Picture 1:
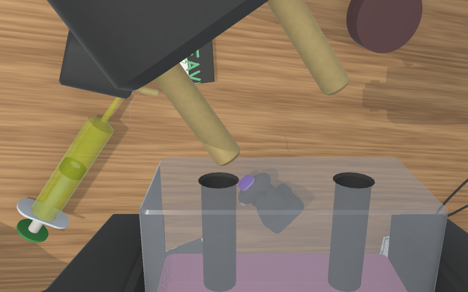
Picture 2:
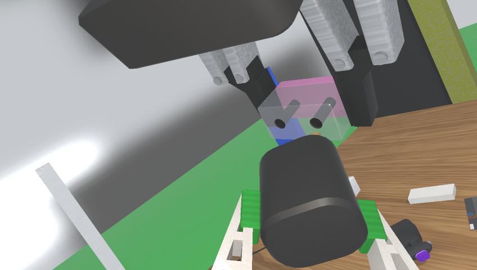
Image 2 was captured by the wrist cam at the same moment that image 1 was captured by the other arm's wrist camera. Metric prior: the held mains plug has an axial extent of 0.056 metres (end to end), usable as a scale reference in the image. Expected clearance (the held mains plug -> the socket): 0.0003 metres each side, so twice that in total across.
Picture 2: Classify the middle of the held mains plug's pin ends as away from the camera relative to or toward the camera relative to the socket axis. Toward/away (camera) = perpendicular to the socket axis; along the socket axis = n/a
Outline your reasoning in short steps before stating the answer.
Picture 2: tip at (295, 143), socket at (297, 123)
Picture 1: tip at (283, 124), socket at (286, 180)
Let g be the gap along the axis, d the offset away from picture 2's camera, and s the offset to the right in picture 2
s ≈ 4.4 mm
In picture 2 it looks 7.5 mm out along the axis: 0.73 g + 0.68 d - 0.01 s = 7.5
In picture 1 it looks -0.8 mm across the axis (right is positive): 0.63 d - 0.78 s = -0.8
Solving: g = 6.4 mm, d = 4.2 mm
So: away
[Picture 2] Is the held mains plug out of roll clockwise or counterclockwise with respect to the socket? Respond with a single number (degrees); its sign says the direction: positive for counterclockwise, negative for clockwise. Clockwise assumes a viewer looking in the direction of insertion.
+4
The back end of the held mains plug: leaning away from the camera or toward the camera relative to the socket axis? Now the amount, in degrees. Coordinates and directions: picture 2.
27 degrees toward
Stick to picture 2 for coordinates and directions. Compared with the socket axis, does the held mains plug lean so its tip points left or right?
left
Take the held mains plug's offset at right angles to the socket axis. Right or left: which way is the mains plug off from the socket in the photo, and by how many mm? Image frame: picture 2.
Right, 4.4 mm
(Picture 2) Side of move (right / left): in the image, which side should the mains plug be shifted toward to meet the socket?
Left
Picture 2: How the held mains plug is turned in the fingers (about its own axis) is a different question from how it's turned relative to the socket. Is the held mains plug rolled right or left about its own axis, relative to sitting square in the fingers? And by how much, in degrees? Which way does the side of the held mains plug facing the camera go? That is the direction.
31 degrees left
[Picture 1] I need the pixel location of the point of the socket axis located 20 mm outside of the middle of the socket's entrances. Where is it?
(292, 34)
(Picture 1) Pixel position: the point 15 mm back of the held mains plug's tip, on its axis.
(226, 39)
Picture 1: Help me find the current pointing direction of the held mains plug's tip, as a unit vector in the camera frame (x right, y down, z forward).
[0.56, 0.78, 0.29]
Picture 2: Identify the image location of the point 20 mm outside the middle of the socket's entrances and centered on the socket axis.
(276, 152)
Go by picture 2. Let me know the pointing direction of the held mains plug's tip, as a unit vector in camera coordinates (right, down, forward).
[0.05, -0.50, 0.86]
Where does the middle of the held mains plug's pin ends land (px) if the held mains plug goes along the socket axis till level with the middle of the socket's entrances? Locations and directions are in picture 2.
(301, 134)
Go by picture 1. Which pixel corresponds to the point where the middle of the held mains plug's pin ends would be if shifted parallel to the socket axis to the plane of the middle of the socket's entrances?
(281, 164)
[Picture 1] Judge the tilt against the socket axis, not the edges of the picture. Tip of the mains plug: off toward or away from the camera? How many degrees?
Away, 6°
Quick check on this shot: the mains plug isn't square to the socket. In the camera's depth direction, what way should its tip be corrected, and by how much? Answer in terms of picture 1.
Toward the camera, 6°
